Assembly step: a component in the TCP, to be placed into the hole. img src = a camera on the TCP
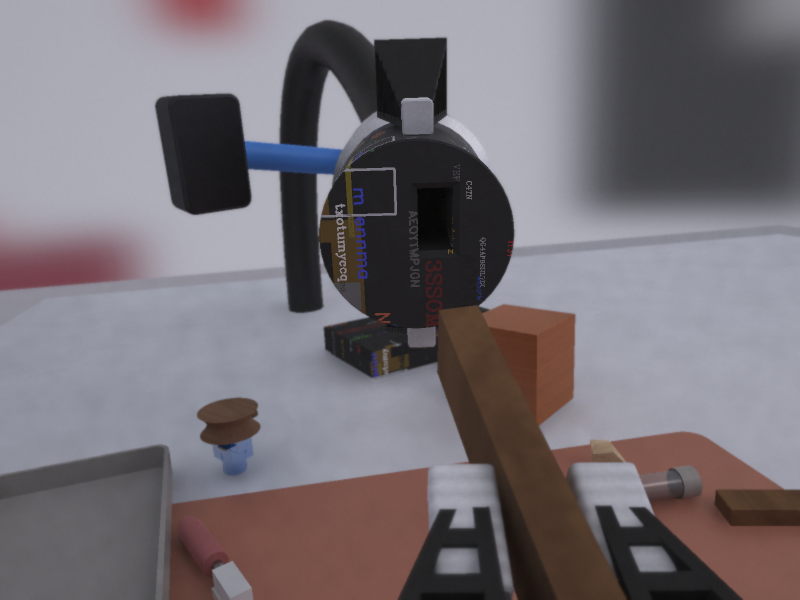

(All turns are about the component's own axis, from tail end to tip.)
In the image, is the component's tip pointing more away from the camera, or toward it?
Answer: away
